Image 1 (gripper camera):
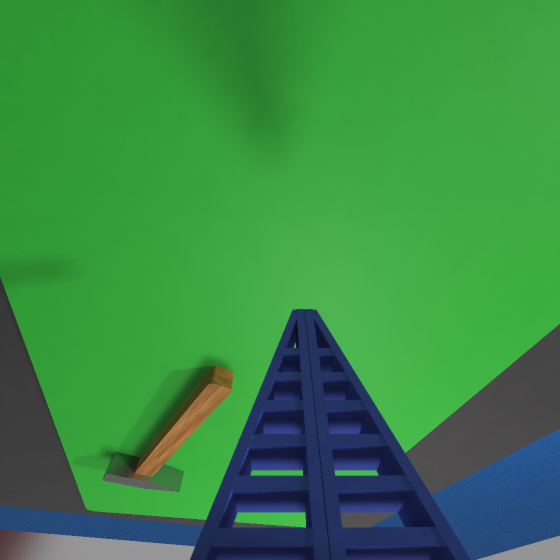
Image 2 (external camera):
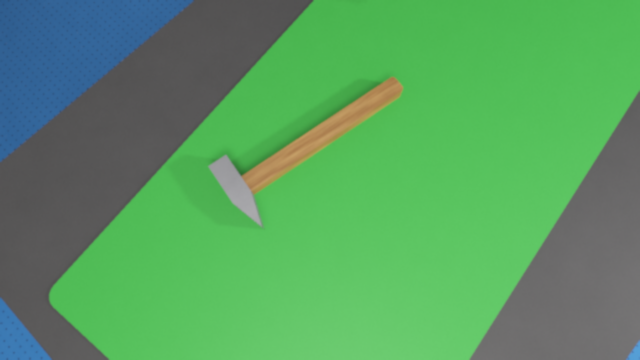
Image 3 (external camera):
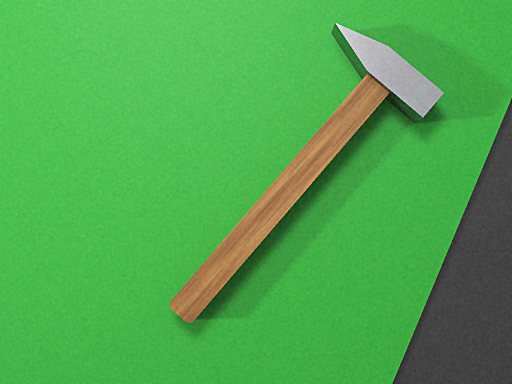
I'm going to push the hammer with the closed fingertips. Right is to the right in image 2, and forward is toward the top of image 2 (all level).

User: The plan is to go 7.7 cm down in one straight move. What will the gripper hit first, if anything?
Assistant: The table
